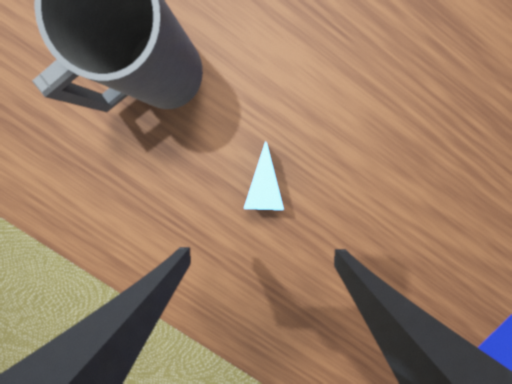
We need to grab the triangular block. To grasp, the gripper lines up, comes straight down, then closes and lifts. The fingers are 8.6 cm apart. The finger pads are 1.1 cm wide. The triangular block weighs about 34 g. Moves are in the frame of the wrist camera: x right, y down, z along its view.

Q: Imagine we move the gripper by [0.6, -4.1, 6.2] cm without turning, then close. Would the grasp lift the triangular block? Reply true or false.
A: true

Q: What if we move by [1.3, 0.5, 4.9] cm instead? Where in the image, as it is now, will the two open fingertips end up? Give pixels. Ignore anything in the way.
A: [222, 246] and [330, 247]

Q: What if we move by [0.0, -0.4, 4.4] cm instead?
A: [205, 235] and [316, 236]
